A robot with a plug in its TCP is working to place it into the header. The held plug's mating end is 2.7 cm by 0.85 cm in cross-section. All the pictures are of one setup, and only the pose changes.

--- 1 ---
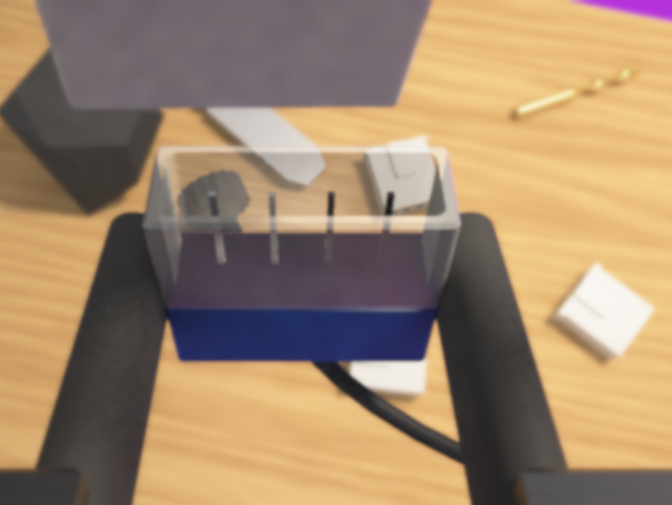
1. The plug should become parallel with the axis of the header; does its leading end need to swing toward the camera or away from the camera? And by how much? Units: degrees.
15° toward

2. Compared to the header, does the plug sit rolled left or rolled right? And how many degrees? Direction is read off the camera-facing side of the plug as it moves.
5° right

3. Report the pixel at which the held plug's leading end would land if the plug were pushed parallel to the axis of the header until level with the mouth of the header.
(246, 182)

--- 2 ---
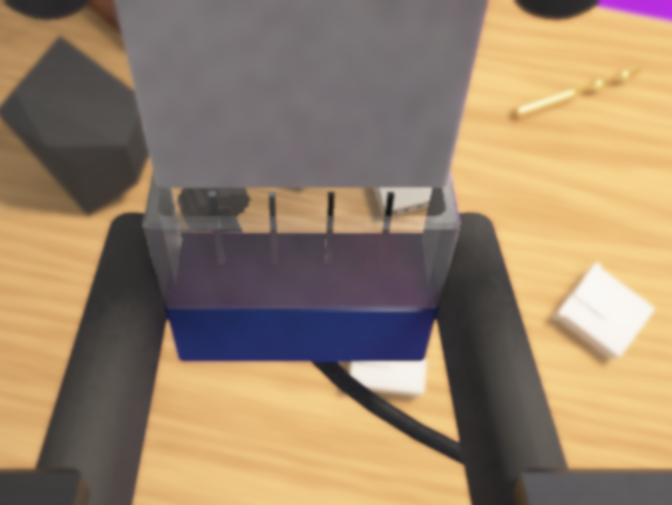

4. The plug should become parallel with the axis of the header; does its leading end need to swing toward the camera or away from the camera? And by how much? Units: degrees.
0°

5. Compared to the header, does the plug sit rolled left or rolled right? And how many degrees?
0°

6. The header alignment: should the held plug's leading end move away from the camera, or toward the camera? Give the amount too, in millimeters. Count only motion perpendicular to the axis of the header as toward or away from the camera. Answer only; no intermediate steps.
0 mm

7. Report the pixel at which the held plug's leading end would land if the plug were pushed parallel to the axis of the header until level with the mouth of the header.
(301, 182)

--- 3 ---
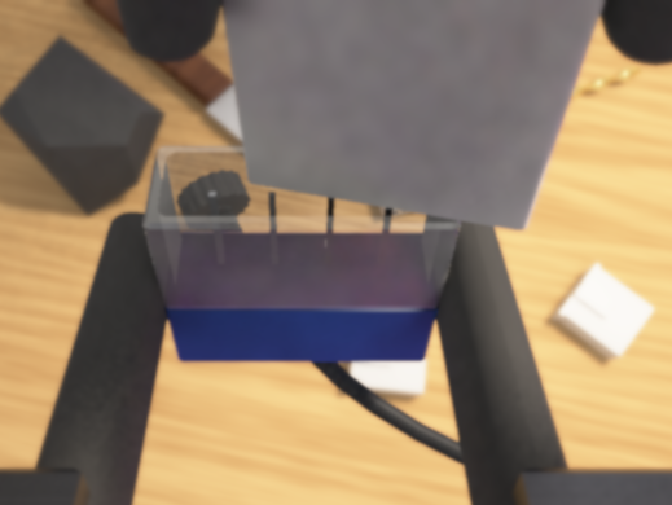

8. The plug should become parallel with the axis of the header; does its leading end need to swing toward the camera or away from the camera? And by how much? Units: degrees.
3° toward

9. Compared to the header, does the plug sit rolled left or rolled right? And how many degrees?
16° left

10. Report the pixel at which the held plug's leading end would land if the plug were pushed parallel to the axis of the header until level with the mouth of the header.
(388, 182)

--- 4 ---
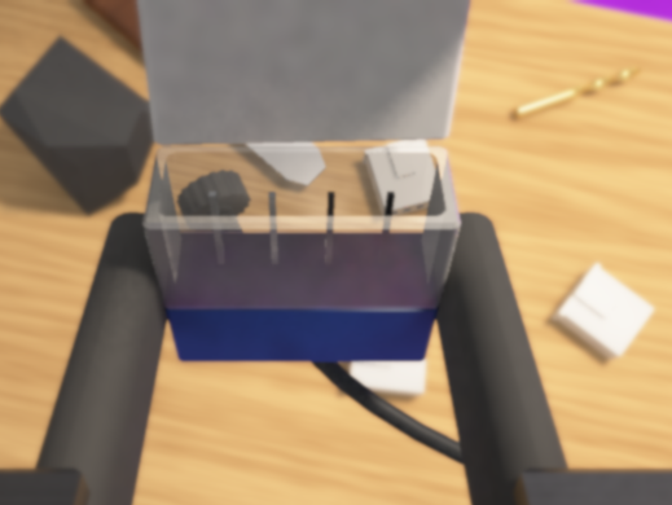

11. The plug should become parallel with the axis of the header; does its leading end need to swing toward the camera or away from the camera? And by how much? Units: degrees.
15° away

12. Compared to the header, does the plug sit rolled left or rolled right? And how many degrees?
5° right

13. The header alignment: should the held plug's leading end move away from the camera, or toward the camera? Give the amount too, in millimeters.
2 mm toward

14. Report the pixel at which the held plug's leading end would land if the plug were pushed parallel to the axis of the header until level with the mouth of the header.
(300, 166)

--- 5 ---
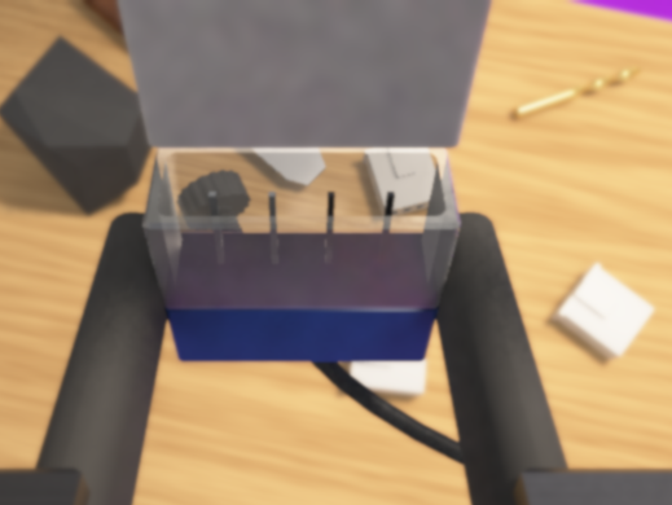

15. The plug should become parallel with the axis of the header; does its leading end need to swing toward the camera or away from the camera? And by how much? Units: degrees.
0°

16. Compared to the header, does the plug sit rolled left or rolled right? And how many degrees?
0°

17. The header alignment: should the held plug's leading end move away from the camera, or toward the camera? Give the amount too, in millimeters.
0 mm

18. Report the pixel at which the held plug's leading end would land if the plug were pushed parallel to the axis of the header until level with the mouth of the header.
(303, 183)

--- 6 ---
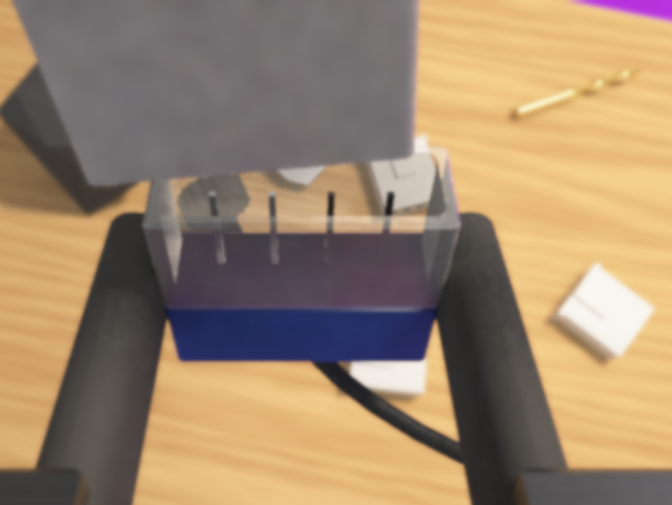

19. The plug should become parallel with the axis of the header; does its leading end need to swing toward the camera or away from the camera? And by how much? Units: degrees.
3° away

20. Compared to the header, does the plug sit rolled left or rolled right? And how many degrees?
1° right

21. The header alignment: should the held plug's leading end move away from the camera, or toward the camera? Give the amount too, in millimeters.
4 mm away

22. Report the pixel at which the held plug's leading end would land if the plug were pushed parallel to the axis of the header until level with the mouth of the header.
(256, 214)

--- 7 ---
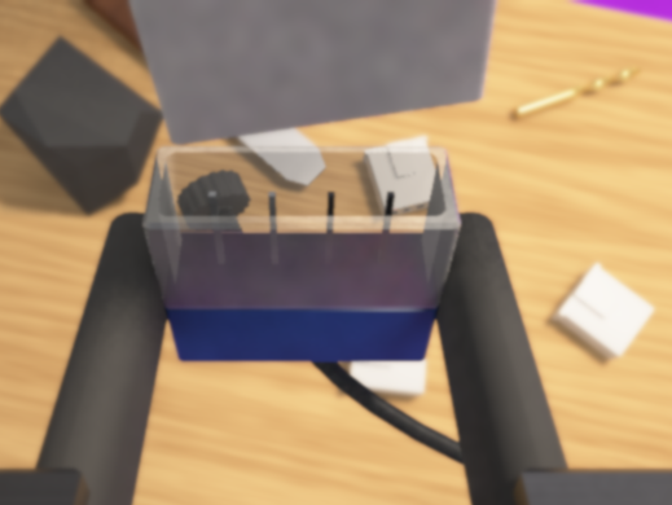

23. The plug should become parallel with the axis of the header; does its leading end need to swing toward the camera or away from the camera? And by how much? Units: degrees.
0°

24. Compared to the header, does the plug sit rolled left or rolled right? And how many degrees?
7° right

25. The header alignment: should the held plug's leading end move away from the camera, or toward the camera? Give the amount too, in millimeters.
1 mm toward

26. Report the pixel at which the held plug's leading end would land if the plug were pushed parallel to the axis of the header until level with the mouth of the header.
(319, 177)

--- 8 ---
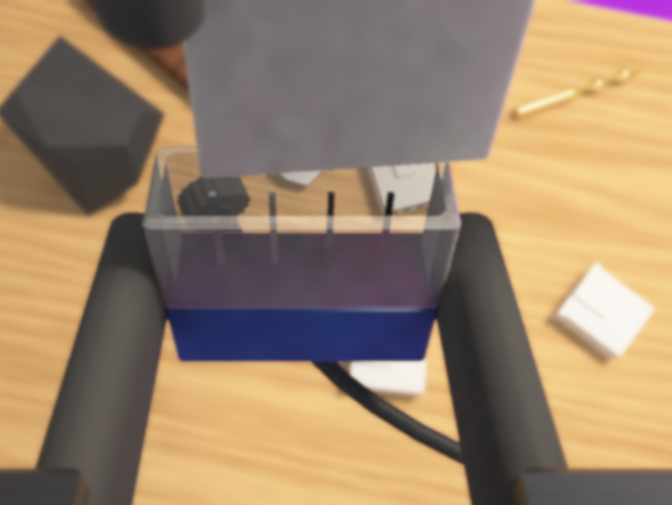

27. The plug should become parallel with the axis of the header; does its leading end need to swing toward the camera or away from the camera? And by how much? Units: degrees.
0°

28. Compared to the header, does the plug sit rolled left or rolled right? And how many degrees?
7° right

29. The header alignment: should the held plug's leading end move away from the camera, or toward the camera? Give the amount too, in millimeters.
1 mm toward

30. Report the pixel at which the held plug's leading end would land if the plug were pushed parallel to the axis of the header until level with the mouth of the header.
(339, 174)
